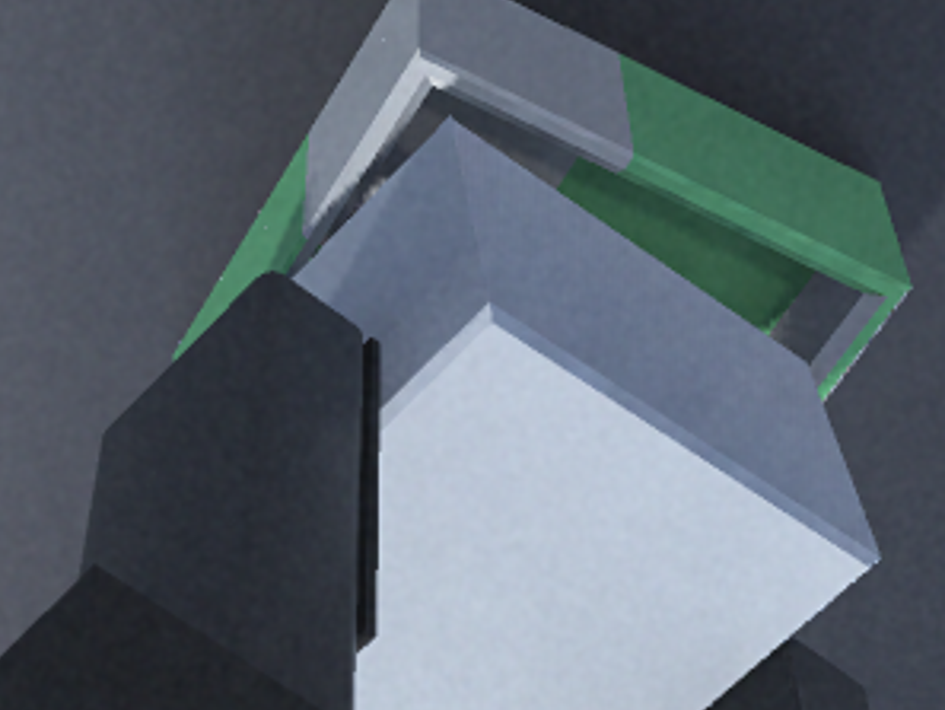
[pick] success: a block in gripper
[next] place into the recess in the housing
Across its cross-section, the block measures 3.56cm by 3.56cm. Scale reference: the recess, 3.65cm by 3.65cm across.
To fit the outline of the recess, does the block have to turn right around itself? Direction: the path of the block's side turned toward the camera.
no

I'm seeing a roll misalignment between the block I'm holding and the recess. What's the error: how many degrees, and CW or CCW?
12° CW

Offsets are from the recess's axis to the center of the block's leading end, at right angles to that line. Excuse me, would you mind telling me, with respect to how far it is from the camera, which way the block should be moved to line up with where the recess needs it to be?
Farther from the camera

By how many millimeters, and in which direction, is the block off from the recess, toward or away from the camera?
1 mm toward the camera

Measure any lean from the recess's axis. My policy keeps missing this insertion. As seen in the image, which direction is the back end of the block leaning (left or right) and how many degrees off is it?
Right, 6 degrees

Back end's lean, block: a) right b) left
a

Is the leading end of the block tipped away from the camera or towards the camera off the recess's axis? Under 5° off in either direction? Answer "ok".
ok

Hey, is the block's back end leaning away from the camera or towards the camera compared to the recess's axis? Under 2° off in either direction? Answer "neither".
away
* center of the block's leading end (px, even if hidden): (469, 396)
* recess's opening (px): (527, 382)
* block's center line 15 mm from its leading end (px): (495, 532)
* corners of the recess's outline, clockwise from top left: (432, 92), (866, 301), (610, 637), (200, 459)
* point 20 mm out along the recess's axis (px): (539, 552)
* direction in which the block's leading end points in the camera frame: [-0.09, -0.53, 0.84]
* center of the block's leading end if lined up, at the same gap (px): (528, 401)
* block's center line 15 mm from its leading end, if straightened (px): (474, 524)
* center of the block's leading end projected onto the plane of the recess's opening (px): (468, 377)
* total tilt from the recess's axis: 7°
